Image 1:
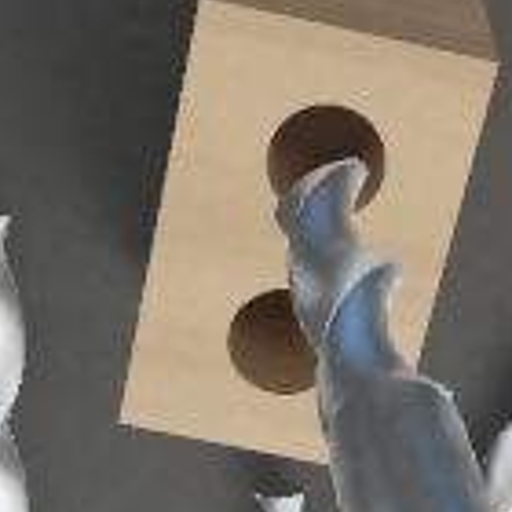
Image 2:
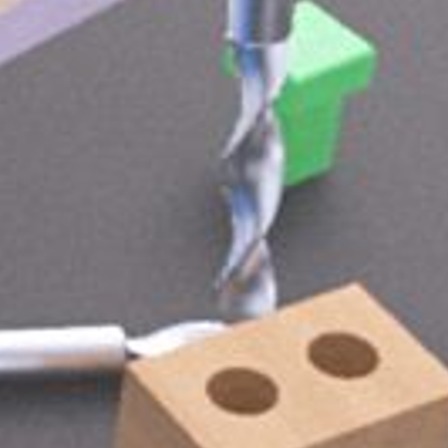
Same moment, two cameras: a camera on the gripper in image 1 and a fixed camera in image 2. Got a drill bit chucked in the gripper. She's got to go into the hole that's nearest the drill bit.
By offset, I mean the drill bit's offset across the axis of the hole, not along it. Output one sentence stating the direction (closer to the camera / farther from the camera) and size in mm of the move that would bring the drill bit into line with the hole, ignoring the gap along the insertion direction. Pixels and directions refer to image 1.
Move it 5.5 mm farther from the camera.
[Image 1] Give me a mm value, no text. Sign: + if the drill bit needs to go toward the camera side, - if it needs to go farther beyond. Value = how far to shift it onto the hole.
-5.5
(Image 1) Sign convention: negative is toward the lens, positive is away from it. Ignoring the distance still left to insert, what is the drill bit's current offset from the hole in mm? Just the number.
-5.5
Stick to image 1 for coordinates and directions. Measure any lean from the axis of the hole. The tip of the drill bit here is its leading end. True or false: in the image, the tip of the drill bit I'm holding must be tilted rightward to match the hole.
True
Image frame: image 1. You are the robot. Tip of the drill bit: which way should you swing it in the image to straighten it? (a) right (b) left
a
